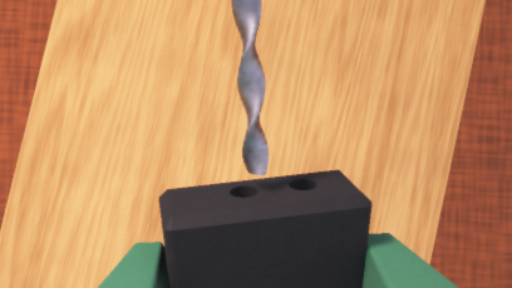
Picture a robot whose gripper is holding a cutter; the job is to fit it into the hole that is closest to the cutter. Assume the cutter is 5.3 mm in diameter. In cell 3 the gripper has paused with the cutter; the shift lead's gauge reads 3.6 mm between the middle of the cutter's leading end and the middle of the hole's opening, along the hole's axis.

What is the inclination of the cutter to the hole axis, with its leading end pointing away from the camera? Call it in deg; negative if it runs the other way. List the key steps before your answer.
If it were straight, the cutter would be seen about 68° from end-on
It's seen about 74° from end-on
Its back end leans 74 - 68 = 6° away from the camera, so its leading end points toward the camera
=> -6
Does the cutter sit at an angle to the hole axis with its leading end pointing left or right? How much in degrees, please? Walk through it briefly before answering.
Leading end at (256, 172)
20 mm back along its center line: (250, 68)
If it were straight, that would be at (255, 69)
The difference has a component of 4.8 px left
At about 5.47 px/mm, that's 4.8 / 5.47 = 0.9 mm
Its back end leans asin(0.9 / 20) = 3° that way, so its leading end points right
=> 3° right
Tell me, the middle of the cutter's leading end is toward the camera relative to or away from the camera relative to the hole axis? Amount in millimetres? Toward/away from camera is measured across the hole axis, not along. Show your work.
Leading end at (256, 172), hole at (243, 191)
Gap along the axis ≈ 3.6 mm
Pushed straight in, it lands at (256, 189)
Its miss has a component of 2.0 px away from the camera
Scale that way ≈ 1.99 px/mm
Offset = 2.0 / 1.99 = 1.0 mm
=> 1.0 mm away
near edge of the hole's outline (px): (243, 197)
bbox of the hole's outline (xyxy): [229, 185, 258, 197]
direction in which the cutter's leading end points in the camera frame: [0.10, 0.90, 0.43]
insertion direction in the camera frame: [0.06, 0.85, 0.52]
